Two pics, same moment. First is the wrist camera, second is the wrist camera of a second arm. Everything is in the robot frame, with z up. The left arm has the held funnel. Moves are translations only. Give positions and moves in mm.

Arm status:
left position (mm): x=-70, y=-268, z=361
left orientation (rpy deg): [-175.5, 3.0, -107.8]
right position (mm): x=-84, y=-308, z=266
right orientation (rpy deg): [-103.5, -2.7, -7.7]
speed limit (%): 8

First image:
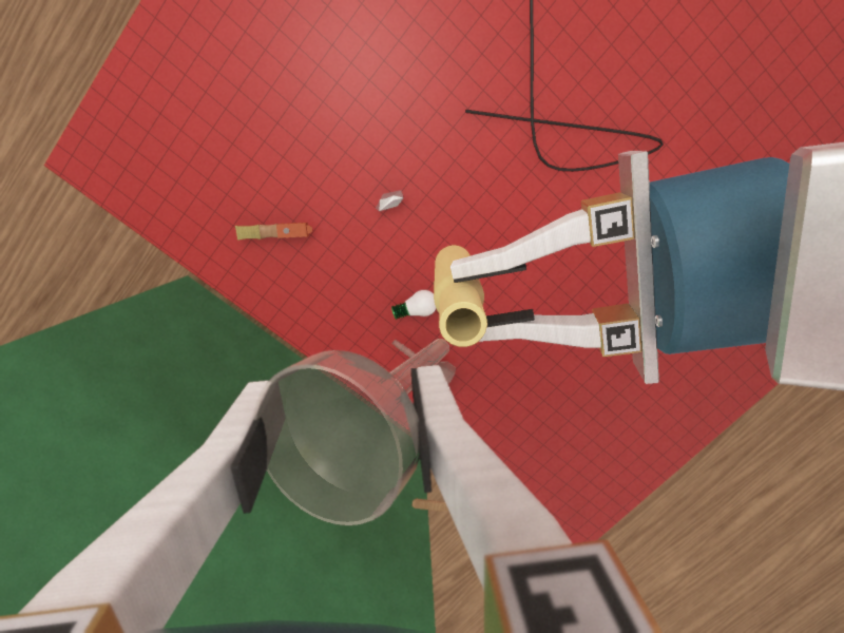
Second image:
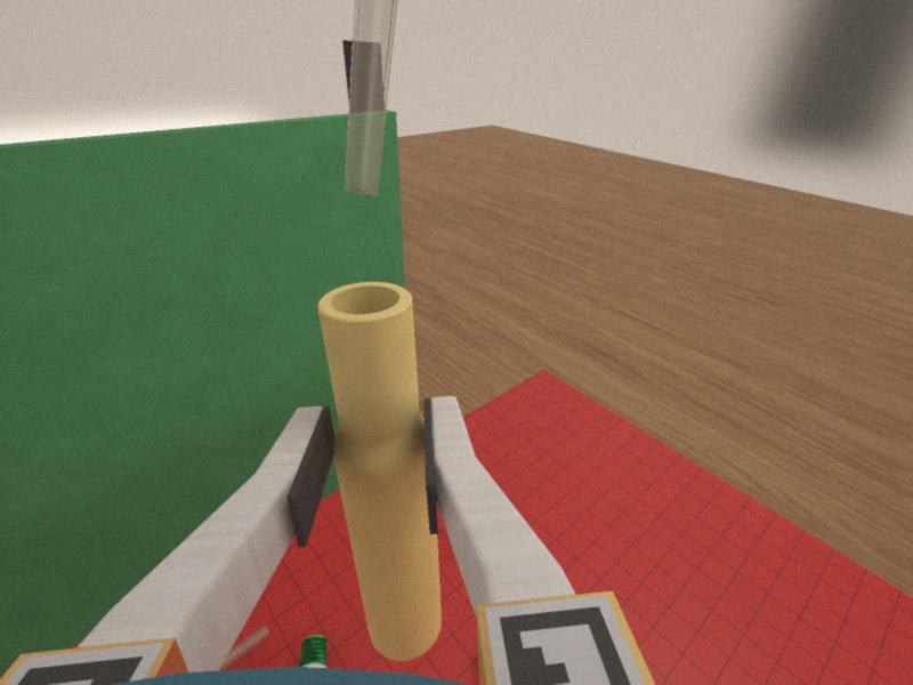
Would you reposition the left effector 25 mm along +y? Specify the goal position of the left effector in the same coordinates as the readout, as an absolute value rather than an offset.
x=-70, y=-243, z=361
